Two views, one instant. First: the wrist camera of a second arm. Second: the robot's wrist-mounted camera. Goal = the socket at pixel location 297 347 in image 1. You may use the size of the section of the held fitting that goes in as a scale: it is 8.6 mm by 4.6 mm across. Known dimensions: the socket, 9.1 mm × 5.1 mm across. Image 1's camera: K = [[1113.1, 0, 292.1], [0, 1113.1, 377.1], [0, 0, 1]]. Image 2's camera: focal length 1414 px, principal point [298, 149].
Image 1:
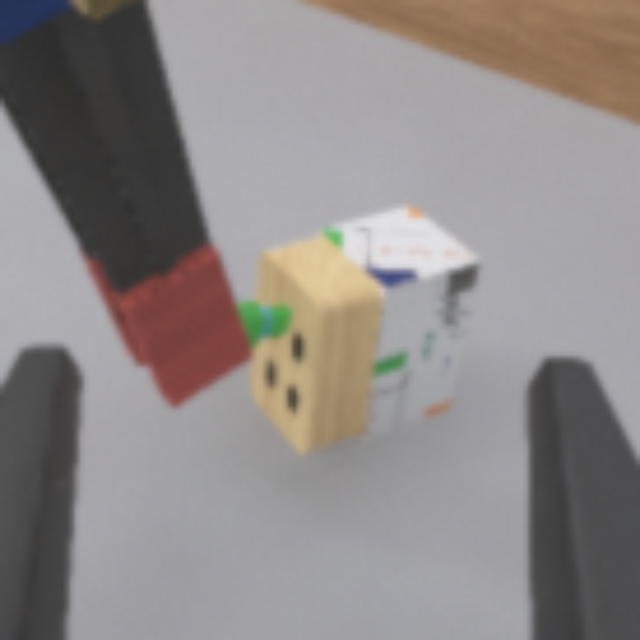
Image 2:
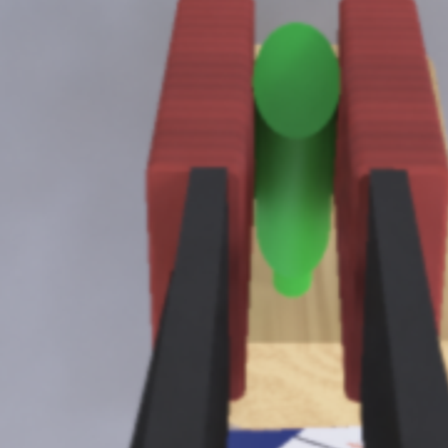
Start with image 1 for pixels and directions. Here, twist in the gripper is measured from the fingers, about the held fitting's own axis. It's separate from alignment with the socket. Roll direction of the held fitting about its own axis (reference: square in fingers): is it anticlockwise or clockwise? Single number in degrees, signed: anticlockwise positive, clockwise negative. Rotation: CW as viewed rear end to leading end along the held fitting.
0
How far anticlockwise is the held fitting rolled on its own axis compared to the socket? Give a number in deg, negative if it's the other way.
-3
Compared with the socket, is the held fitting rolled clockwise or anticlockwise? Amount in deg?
3 degrees clockwise
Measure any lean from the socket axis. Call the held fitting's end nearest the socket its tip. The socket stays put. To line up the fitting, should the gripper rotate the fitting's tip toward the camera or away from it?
Rotate the tip 8° toward the camera.
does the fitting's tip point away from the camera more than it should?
yes
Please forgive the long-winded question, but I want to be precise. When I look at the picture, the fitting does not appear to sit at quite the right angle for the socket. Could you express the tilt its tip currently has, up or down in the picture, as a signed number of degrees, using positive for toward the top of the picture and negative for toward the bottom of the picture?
-5°
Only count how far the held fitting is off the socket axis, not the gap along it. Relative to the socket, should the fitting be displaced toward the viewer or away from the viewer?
Away from the viewer
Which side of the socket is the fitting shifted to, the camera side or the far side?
The camera side, 7.1 mm.
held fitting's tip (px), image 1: [285, 319]
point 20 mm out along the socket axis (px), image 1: [229, 369]
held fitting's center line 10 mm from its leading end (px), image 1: [251, 325]
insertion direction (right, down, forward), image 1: [0.85, -0.28, 0.45]
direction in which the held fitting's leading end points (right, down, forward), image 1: [0.80, -0.18, 0.57]
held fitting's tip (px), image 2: [292, 266]
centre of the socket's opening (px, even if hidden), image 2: [287, 222]
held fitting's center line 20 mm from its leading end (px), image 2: [294, 173]
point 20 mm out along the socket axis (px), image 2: [296, 110]
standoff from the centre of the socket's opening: 4.7 mm
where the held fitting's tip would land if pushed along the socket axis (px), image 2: [289, 291]
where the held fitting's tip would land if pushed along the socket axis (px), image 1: [301, 314]
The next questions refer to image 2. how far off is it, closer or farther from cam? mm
closer, 10.5 mm
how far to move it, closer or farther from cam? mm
farther, 10.5 mm
